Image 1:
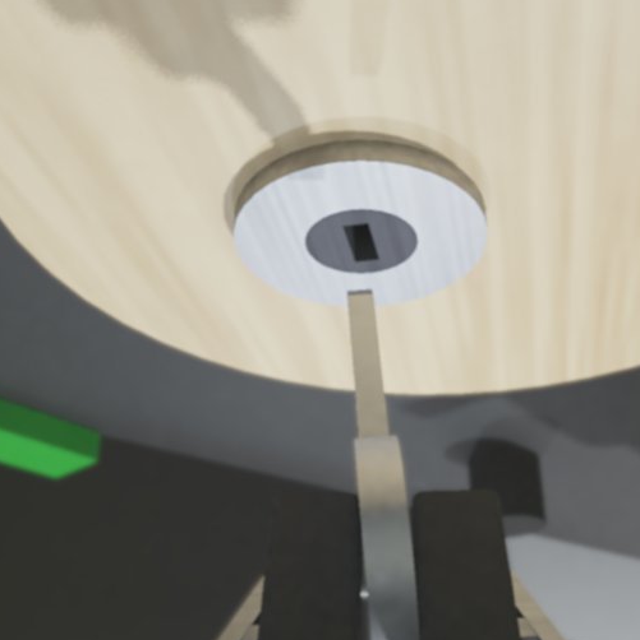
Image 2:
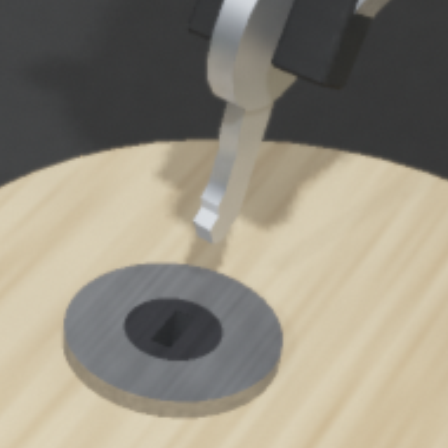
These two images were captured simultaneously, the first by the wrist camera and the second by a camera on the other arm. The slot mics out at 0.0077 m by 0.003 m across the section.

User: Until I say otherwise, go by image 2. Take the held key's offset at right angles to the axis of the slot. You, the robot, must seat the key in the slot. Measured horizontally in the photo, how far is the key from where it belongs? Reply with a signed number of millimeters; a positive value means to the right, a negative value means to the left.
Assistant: +3.3 mm

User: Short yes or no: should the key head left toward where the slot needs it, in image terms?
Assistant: Yes

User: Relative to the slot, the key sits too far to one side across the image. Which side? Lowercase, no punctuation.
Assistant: right

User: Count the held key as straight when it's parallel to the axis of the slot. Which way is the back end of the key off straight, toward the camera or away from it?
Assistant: Away from the camera, by 6°.

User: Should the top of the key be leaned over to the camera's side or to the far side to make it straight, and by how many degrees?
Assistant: To the camera's side, 6 degrees.

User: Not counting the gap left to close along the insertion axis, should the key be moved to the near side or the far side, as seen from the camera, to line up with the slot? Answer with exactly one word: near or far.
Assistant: near

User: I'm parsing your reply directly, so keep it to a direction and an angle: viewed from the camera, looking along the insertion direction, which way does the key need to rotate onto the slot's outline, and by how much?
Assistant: counterclockwise 9°

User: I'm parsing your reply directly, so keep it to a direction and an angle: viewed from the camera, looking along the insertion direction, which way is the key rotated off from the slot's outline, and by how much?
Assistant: clockwise 9°

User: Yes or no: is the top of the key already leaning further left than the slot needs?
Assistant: no

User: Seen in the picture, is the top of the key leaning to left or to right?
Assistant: right
